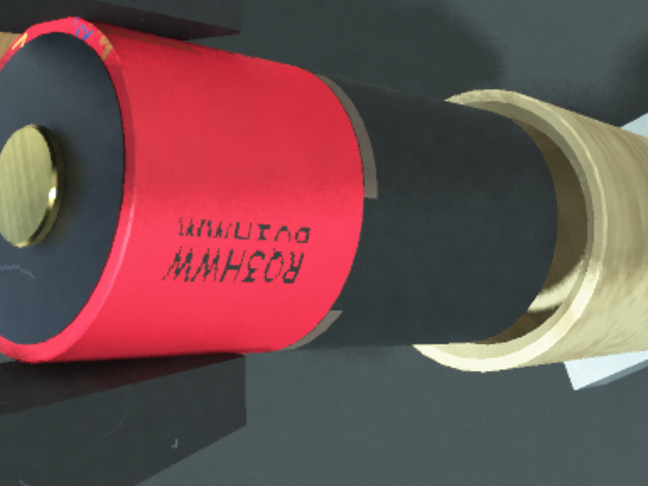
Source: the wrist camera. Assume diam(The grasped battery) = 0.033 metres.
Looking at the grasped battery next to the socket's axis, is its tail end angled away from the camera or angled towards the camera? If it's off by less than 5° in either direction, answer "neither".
Away
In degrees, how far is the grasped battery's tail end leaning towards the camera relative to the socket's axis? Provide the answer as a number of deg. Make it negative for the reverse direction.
-9
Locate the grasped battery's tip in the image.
(466, 224)
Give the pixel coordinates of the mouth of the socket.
(477, 228)
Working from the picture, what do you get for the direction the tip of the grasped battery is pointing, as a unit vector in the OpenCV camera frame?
[0.58, 0.10, 0.81]
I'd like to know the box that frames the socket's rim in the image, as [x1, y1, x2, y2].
[383, 114, 581, 345]
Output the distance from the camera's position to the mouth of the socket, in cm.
15.5 cm
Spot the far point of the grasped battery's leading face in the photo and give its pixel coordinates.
(385, 216)
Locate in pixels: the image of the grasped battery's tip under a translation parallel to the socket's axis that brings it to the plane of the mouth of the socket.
(488, 227)
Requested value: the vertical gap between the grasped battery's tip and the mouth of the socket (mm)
6.1 mm
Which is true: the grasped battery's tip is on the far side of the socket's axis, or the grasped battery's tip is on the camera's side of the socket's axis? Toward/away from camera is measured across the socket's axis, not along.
Camera's side
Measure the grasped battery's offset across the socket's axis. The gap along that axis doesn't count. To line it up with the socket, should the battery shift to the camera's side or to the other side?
the other side
